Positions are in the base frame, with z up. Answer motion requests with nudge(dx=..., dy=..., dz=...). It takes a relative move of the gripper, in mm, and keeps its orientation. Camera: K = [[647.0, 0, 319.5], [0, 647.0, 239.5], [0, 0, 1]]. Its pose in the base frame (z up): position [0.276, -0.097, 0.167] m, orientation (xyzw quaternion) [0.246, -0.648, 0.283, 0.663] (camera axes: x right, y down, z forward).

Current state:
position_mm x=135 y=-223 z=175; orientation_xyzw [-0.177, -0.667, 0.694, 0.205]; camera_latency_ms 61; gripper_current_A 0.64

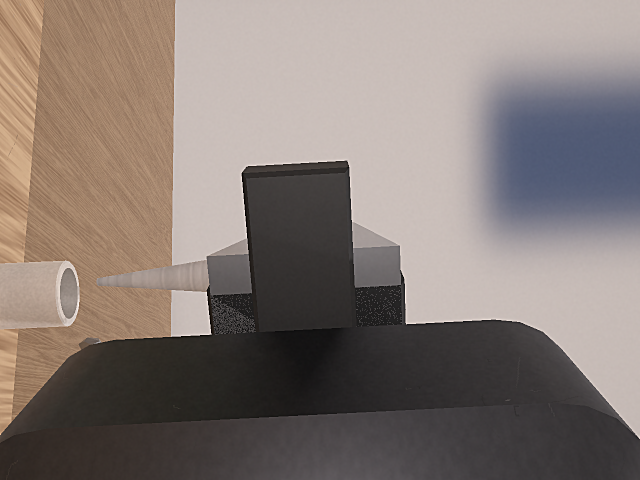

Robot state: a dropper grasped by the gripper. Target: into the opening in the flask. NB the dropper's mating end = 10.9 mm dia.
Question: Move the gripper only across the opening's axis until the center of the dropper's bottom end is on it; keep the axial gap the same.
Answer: nudge(dx=5, dy=8, dz=0)
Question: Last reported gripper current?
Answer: 0.64 A
